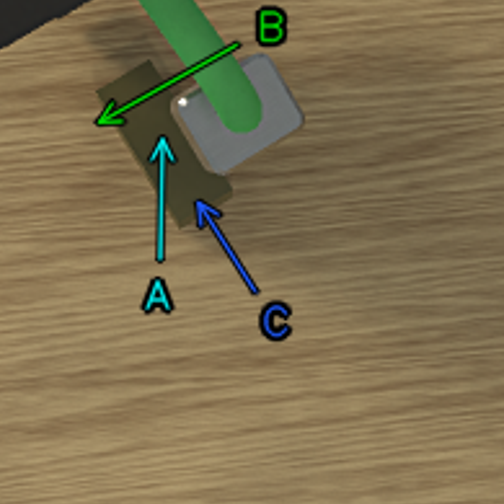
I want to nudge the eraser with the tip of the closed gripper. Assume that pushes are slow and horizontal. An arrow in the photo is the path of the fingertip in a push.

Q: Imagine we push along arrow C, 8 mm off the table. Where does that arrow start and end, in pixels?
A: From (255, 291) to (198, 202)

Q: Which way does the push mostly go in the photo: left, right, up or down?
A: up

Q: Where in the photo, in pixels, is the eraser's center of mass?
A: (164, 144)

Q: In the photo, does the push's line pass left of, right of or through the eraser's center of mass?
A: Through it

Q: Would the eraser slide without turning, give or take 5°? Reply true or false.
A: true
